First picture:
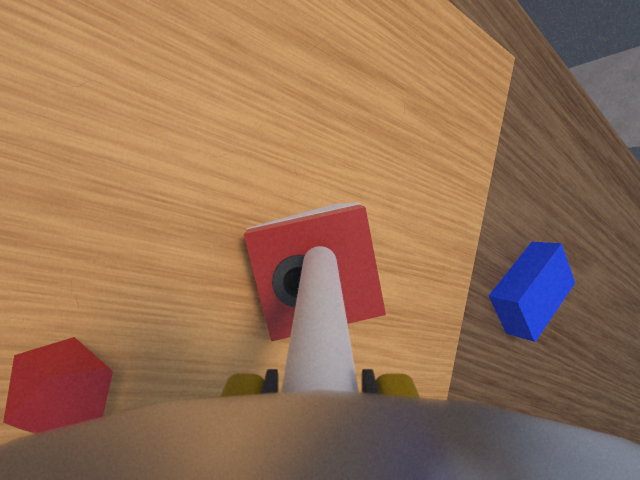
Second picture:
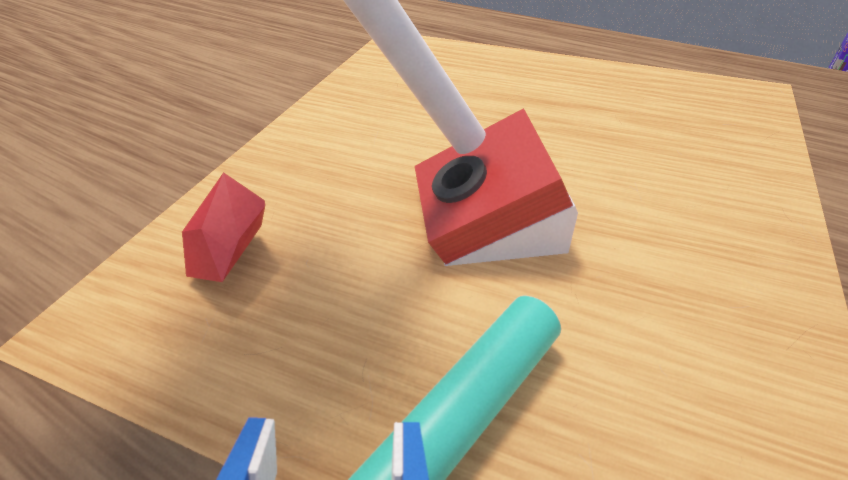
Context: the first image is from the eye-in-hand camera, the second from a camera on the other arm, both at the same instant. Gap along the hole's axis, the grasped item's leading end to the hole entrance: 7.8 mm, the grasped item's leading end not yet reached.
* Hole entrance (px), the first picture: (299, 282)
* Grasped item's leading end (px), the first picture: (320, 262)
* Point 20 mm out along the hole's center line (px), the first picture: (299, 294)
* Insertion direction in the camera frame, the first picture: [-0.07, -0.17, 0.98]
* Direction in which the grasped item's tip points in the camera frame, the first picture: [0.00, -0.20, 0.98]
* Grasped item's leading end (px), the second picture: (470, 140)
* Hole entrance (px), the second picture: (456, 175)
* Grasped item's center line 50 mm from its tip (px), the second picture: (413, 60)
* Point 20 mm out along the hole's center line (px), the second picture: (438, 146)
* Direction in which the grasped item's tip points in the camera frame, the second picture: [0.54, 0.56, 0.63]
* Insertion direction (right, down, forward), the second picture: [0.48, 0.60, 0.64]
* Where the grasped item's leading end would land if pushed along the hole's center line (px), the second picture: (476, 152)
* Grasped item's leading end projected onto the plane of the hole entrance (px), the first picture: (318, 259)
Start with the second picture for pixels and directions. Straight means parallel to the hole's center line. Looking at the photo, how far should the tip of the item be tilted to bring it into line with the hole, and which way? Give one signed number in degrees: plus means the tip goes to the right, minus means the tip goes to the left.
-5°
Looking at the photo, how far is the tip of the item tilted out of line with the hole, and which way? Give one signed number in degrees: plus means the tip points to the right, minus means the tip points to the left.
5°
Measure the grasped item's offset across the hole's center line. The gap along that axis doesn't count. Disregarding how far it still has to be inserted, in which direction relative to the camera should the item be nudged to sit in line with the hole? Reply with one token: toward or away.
toward
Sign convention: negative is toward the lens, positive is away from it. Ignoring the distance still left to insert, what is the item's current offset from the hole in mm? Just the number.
8.2
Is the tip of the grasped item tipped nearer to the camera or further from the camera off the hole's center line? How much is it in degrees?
0 deg
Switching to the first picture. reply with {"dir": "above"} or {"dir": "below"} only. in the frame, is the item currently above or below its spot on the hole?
{"dir": "above"}
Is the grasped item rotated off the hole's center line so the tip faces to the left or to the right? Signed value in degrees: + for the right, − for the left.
4
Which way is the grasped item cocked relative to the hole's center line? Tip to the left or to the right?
Right
